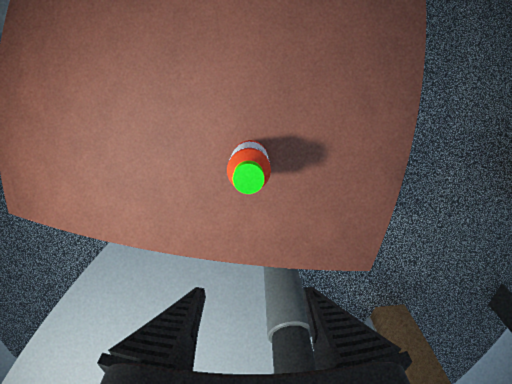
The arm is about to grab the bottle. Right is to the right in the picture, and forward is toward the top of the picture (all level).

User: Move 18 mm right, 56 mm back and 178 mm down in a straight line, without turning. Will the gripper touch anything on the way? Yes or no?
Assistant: No
